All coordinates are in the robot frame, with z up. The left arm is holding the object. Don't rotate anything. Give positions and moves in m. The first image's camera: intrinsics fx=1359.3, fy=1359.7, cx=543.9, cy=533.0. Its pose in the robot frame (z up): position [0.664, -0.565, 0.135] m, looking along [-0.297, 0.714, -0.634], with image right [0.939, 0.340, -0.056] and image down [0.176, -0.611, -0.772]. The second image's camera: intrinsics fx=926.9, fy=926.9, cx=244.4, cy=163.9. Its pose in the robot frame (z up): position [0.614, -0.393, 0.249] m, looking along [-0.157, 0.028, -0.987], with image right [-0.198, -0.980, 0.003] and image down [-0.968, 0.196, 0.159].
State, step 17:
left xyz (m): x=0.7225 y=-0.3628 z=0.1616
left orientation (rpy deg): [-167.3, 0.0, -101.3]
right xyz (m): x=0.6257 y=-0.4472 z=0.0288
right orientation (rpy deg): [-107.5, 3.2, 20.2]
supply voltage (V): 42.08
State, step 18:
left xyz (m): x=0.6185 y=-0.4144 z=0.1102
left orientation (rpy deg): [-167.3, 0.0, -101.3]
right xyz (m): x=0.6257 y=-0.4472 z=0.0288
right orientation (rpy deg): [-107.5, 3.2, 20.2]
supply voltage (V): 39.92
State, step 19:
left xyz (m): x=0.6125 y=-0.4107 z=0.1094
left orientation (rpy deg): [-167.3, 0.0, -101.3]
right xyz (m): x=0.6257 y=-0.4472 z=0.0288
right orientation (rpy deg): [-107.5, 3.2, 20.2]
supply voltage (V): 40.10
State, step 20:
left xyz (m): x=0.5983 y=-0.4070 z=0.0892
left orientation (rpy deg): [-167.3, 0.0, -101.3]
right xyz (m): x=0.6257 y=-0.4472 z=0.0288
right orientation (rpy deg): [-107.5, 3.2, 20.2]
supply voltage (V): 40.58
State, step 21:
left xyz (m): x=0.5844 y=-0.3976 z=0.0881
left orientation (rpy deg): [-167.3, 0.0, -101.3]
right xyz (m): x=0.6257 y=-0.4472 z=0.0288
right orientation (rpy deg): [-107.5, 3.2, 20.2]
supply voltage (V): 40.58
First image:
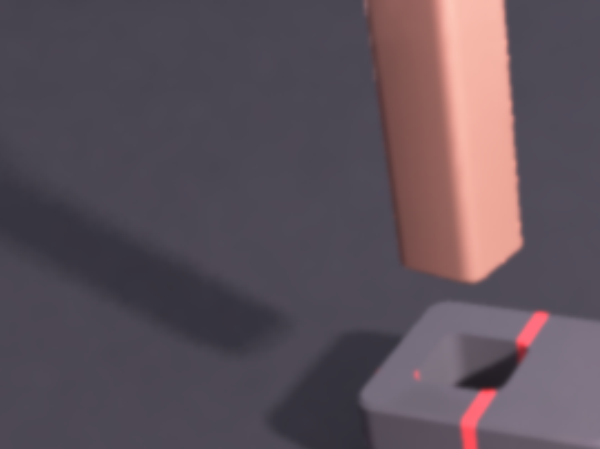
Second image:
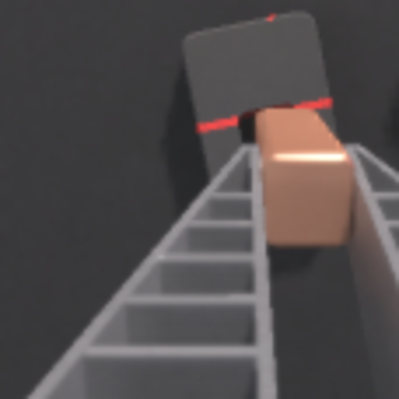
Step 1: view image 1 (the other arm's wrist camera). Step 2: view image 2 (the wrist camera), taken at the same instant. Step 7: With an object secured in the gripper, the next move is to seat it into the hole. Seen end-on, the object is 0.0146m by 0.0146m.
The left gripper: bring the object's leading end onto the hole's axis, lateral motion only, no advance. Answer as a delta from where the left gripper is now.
x=-0.0013 y=0.0031 z=0.0000
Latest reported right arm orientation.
[-107.5, 3.2, 20.2]
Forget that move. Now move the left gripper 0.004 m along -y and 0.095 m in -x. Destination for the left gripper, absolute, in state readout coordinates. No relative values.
x=0.4894 y=-0.4016 z=0.0881
